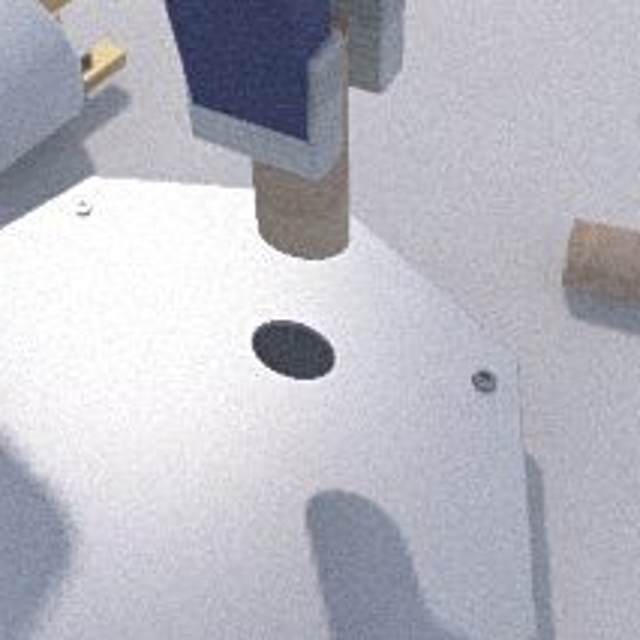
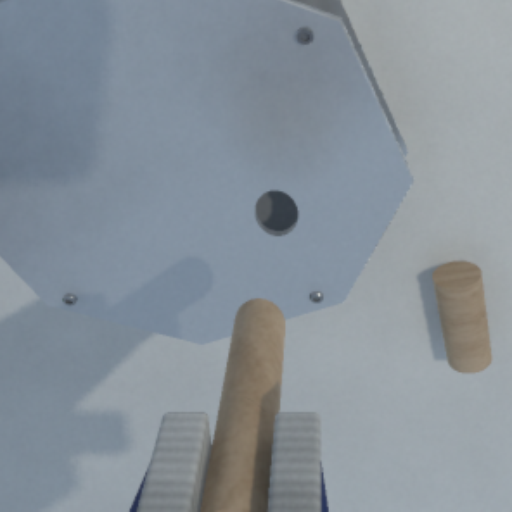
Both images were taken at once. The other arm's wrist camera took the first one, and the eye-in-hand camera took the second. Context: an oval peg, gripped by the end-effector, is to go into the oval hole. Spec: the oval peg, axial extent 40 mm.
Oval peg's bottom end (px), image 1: x=302, y=230
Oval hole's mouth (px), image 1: x=292, y=349
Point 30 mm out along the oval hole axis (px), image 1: x=297, y=241
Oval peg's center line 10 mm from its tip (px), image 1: x=300, y=185
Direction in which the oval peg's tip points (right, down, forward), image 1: [0.14, 0.71, 0.69]
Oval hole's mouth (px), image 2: x=276, y=213
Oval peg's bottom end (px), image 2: x=260, y=325
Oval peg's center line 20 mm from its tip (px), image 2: x=249, y=412
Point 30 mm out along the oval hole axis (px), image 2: x=265, y=305
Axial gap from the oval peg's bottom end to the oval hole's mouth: 34.1 mm
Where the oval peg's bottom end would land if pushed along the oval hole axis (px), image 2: x=273, y=217
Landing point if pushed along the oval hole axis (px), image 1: x=296, y=355

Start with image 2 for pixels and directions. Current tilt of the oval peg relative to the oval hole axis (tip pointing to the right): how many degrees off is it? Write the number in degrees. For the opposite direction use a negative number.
0

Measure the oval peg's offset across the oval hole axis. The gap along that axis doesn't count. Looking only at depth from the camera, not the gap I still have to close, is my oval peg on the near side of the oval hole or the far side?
It's on the far side.

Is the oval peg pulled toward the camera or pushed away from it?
pushed

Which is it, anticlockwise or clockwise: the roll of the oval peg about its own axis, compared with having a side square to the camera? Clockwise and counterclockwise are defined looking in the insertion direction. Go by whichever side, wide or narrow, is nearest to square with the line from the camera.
Anticlockwise

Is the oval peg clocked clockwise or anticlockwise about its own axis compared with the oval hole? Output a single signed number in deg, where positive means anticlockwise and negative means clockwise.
-2

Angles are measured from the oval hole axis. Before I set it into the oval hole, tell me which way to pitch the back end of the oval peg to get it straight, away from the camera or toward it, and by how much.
Away from the camera by 5°

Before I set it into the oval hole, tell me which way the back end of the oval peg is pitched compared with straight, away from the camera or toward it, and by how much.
Toward the camera by 5°

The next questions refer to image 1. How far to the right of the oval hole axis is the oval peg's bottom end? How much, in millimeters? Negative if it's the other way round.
0.7
